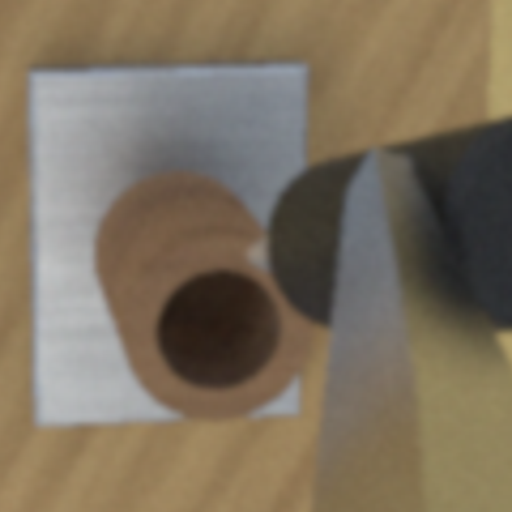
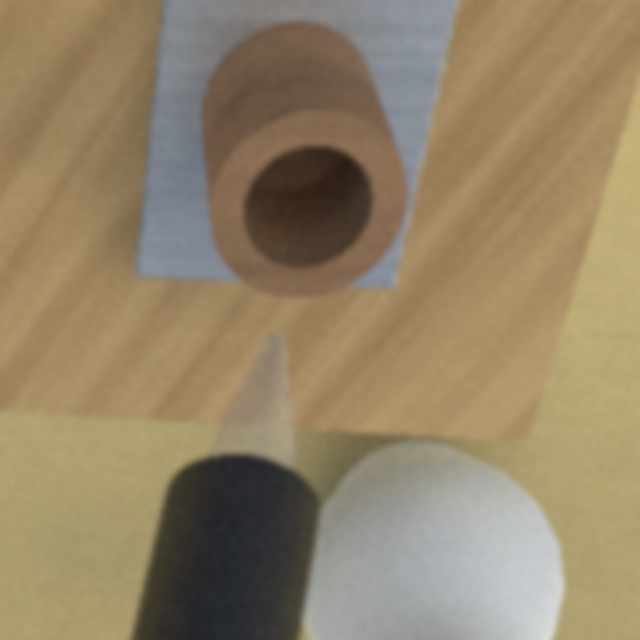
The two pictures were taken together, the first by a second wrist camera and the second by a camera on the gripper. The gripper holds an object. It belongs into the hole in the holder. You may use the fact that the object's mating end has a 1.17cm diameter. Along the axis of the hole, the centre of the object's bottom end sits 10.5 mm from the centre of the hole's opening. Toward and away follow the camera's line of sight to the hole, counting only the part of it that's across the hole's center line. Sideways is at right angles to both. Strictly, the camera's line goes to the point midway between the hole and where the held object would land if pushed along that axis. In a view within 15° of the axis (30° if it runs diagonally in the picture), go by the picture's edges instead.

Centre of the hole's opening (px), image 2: (307, 208)

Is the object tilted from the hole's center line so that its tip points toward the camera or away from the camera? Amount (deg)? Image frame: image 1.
Away, 11 deg
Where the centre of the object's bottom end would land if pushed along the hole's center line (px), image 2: (269, 302)

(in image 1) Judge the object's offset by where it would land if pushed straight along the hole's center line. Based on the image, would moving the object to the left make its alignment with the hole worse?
No
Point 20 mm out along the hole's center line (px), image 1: (249, 387)
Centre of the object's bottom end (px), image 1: (258, 255)
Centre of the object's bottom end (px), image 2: (275, 340)
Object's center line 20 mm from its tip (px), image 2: (250, 463)
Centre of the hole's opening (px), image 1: (218, 330)

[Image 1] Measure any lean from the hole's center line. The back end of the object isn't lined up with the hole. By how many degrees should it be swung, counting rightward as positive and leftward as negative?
-17°

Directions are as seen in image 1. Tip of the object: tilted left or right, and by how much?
Left by 17°
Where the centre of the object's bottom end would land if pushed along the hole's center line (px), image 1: (241, 231)
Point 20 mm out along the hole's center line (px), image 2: (322, 279)

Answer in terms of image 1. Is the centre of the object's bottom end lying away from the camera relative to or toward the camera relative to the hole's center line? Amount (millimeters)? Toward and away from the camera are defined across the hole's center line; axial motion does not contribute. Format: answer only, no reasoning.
Toward, 9.1 mm

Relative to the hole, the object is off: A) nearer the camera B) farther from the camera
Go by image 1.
A
